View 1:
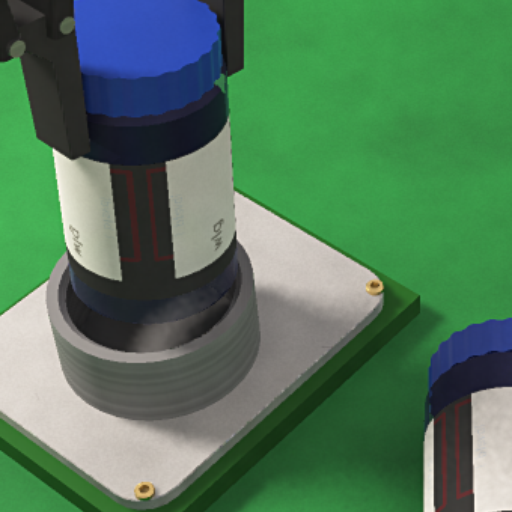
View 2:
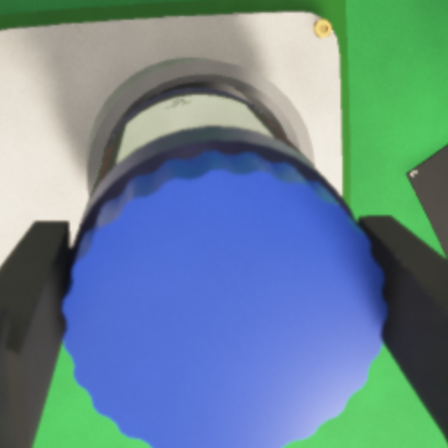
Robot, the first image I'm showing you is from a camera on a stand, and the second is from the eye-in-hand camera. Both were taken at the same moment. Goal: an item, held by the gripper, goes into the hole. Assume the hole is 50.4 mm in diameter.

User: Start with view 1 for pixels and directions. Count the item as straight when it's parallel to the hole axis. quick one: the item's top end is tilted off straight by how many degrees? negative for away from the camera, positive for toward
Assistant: -5.2°
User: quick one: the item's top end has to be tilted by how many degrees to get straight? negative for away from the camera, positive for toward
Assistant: +5.2°
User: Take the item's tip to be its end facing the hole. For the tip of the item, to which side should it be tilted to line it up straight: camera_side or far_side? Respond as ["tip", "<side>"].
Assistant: ["tip", "far_side"]
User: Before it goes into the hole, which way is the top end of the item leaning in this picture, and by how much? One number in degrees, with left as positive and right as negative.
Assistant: -3.6°
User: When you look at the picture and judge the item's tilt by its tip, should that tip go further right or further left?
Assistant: The tip should go further right.
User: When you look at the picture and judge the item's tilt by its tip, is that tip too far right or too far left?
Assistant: The tip is too far left.
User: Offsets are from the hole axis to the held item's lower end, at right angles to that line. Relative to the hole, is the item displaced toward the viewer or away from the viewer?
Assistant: Away from the viewer
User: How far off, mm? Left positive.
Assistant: -2.0 mm
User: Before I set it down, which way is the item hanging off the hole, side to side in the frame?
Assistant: Right
